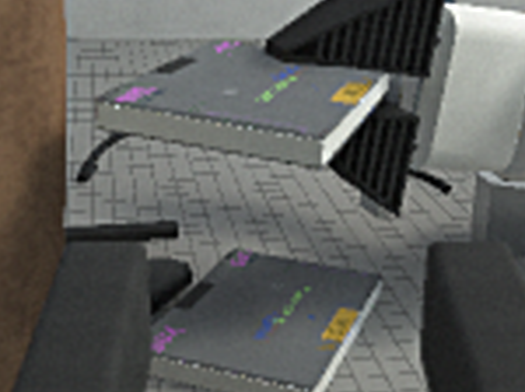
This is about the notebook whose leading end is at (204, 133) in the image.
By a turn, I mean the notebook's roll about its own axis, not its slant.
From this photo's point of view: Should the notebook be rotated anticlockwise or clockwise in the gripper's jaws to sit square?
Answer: Clockwise
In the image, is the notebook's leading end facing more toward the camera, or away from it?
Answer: Toward
